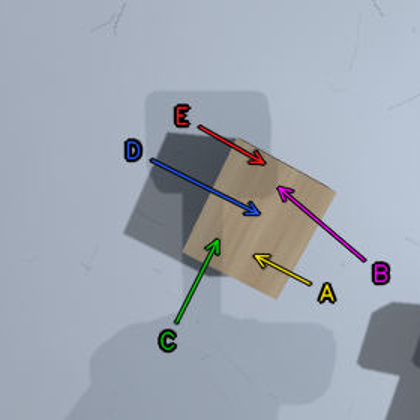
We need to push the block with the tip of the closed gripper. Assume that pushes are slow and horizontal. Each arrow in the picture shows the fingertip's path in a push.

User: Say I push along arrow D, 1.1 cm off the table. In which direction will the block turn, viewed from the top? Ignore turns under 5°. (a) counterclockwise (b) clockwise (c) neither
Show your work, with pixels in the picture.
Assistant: The push goes from (152, 160) to (258, 213).
In the picture, it goes mostly right.
The center of mass is at (258, 216).
The push's line passes through the center of mass.
Pushing right, through the center of mass, slides it with almost no turn.
Answer: c
